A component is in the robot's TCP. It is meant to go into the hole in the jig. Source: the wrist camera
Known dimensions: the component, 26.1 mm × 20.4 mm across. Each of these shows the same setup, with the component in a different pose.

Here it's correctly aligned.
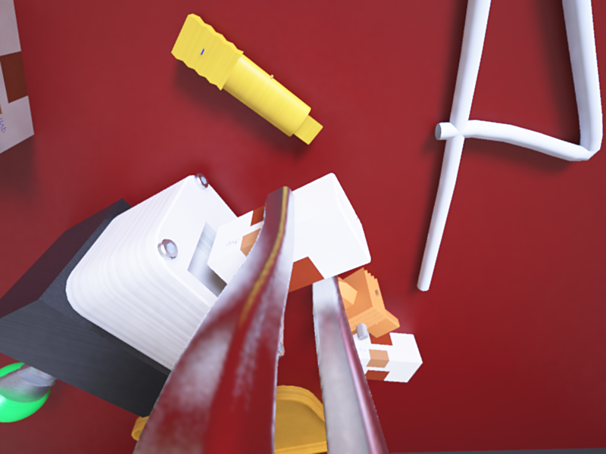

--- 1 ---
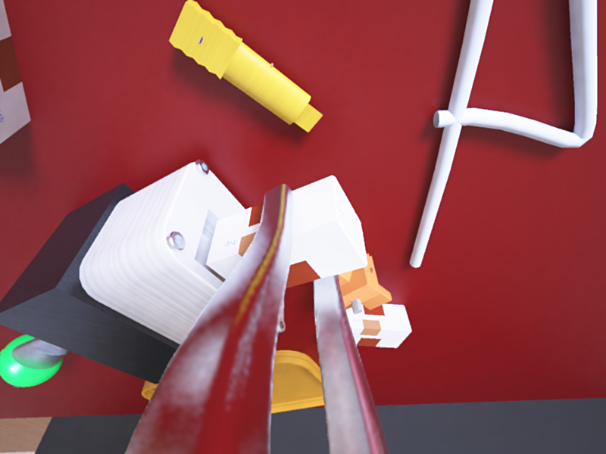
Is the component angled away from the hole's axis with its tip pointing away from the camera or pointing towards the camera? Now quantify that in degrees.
2 degrees away
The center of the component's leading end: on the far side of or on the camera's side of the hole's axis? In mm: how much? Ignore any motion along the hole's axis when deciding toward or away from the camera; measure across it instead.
4 mm to the camera's side
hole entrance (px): (228, 255)

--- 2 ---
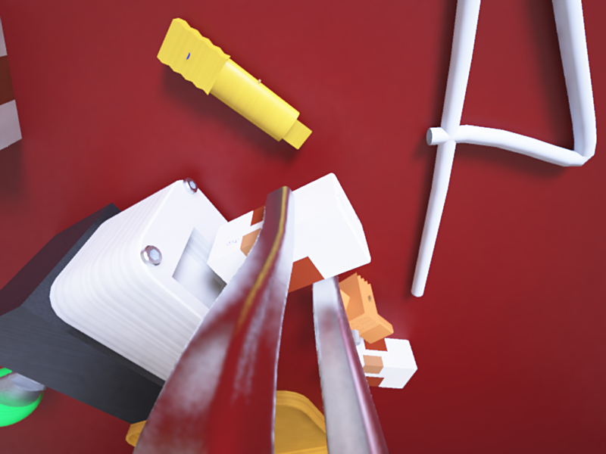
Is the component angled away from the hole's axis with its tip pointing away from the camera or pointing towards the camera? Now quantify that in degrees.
0 degrees
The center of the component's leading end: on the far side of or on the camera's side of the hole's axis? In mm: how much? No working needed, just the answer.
3 mm to the far side
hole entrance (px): (212, 276)

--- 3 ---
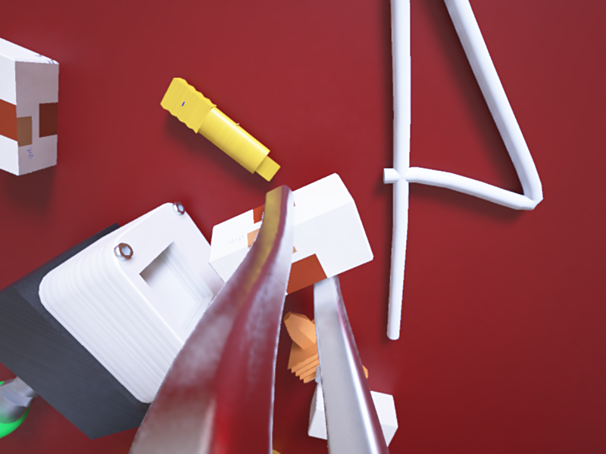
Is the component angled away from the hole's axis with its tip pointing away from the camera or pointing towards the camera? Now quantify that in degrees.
12 degrees towards
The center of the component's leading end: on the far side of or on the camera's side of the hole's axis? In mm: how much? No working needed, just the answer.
11 mm to the camera's side
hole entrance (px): (181, 285)

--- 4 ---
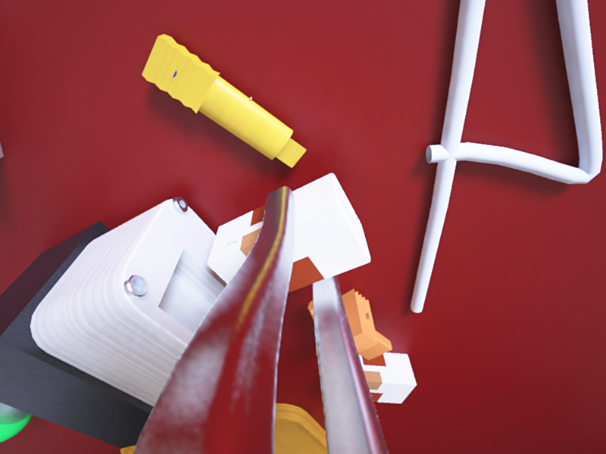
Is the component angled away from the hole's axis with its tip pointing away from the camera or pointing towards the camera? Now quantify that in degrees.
0 degrees
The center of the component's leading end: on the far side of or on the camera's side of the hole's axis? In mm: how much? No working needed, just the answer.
9 mm to the far side
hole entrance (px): (203, 301)

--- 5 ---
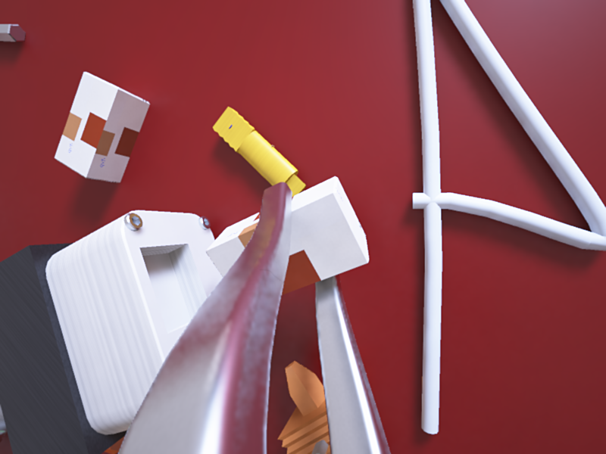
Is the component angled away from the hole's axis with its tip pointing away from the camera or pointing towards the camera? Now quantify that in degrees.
0 degrees
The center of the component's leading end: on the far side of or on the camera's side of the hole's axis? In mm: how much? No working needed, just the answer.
3 mm to the far side
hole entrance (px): (179, 283)

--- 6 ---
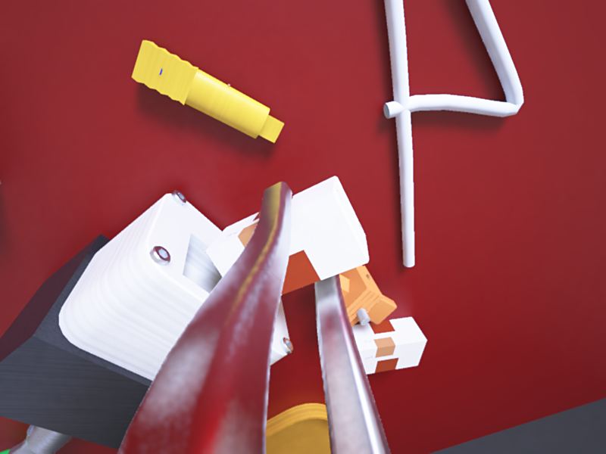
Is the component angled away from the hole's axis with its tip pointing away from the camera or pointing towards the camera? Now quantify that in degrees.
8 degrees away
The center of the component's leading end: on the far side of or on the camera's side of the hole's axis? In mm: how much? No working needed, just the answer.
1 mm to the camera's side
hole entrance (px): (218, 275)
